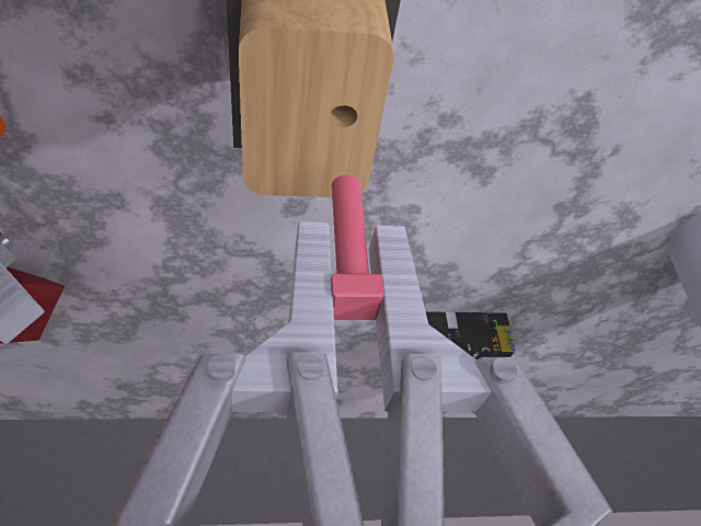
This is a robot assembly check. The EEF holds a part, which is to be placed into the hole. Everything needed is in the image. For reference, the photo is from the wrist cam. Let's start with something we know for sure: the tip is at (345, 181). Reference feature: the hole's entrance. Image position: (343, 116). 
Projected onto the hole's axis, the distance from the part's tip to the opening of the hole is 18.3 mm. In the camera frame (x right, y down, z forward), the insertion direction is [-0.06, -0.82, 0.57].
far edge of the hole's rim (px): (344, 127)
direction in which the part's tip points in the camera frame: [-0.06, -0.82, 0.57]
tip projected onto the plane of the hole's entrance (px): (341, 126)
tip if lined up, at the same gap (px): (348, 172)
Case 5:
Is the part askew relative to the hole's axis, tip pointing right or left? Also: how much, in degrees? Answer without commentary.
0°
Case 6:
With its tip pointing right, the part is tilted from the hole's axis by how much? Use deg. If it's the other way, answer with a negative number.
0
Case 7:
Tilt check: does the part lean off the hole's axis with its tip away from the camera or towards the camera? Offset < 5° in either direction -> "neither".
neither
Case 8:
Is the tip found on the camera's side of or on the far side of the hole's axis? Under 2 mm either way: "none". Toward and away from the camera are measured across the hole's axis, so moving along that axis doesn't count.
far side
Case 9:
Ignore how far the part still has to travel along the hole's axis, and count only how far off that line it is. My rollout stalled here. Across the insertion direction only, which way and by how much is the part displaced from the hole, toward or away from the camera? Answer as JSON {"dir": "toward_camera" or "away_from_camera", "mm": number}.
{"dir": "away_from_camera", "mm": 3.1}
